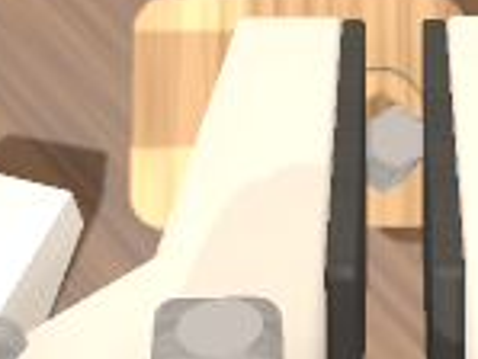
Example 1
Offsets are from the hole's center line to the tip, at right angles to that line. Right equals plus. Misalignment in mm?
1 mm
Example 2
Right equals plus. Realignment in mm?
-1 mm
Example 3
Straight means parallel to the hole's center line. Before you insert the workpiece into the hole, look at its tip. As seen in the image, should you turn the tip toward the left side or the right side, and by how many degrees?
The right side, 2 degrees
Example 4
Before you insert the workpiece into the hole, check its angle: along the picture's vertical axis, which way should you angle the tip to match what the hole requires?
Up
